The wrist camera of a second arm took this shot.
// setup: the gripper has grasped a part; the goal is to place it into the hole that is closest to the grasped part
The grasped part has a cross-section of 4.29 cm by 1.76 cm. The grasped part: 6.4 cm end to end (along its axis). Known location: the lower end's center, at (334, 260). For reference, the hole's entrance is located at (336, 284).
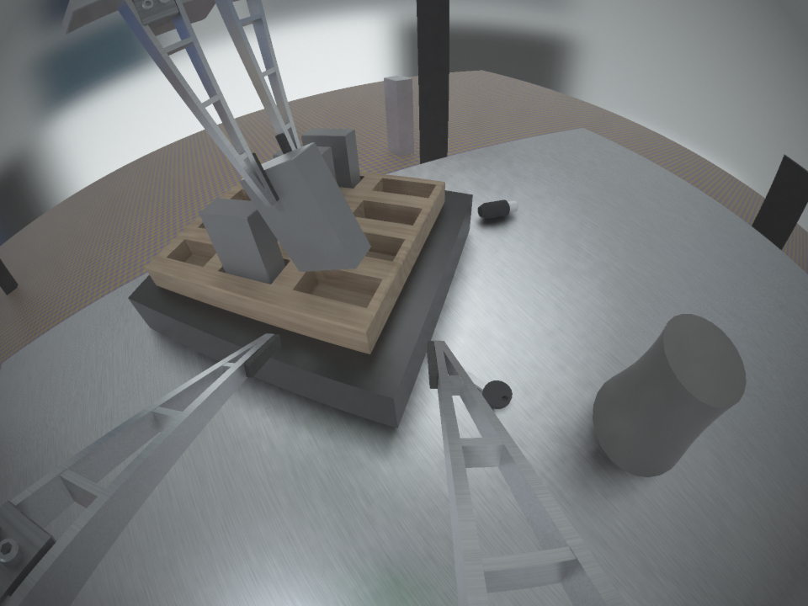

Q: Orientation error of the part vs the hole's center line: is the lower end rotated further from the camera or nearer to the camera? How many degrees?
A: Nearer, 10.7°

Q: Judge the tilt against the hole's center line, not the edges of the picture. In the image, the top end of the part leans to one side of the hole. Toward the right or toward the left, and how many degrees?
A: Toward the left, 17.4°

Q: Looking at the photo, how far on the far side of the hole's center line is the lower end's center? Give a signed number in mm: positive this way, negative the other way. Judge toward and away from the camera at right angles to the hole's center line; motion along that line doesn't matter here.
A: -0.6

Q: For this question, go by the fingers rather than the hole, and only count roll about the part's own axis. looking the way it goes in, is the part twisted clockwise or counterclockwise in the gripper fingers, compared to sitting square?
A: counterclockwise

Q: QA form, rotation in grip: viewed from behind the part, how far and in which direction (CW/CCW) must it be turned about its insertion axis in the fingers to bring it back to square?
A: 4.0° CW

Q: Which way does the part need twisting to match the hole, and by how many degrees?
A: Counterclockwise, 3.6°

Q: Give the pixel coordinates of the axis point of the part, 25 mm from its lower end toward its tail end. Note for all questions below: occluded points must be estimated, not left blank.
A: (311, 224)

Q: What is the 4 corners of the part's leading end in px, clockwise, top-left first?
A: (315, 253), (370, 248), (356, 268), (301, 271)

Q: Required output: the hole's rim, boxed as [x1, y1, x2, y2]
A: [292, 264, 382, 308]

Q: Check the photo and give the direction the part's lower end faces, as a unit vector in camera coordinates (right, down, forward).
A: [0.37, 0.69, 0.62]

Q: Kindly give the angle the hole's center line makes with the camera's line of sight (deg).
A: 47.5°

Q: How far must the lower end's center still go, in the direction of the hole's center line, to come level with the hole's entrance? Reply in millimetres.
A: 18.8 mm

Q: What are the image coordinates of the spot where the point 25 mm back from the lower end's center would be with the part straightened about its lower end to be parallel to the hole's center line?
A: (326, 223)
